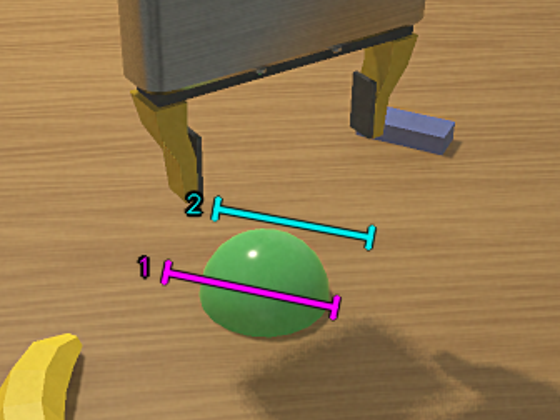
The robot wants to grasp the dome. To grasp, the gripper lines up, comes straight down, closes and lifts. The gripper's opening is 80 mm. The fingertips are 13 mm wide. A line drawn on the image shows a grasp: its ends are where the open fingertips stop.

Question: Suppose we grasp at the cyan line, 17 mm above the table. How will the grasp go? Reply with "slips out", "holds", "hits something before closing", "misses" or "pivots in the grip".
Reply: misses
